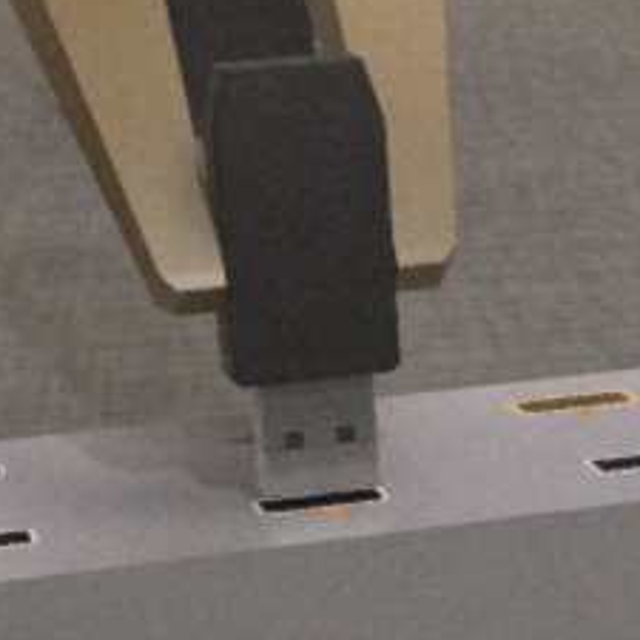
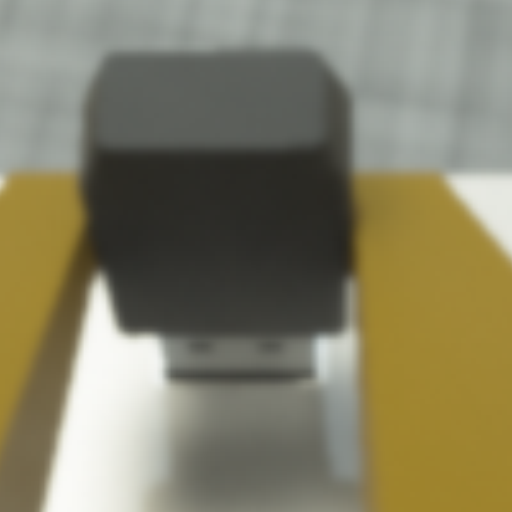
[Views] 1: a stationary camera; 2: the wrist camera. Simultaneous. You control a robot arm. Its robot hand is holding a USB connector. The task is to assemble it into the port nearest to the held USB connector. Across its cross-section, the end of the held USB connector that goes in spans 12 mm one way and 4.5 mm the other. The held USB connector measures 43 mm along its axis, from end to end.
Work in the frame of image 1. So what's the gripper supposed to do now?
It's lined up and straight, so guide it straight in.
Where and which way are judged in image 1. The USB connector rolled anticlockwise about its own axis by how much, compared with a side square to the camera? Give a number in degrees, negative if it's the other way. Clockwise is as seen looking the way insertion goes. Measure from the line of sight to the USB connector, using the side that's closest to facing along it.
+11
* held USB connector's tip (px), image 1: [319, 486]
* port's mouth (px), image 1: [320, 500]
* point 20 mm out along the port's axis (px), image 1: [306, 309]
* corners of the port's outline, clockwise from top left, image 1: [256, 502], [374, 487], [385, 499], [265, 514]
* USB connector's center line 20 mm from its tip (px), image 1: [305, 294]
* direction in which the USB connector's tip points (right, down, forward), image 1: [0.04, 0.95, 0.32]
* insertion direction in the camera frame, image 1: [0.04, 0.95, 0.32]
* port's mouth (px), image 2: [239, 349]
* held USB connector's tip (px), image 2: [238, 343]
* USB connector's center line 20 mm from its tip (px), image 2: [228, 245]
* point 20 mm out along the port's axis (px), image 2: [229, 252]
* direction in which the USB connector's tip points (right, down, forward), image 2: [0.01, 0.60, 0.80]
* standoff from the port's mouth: 1.5 mm
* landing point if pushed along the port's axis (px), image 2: [239, 349]
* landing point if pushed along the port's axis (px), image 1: [320, 500]
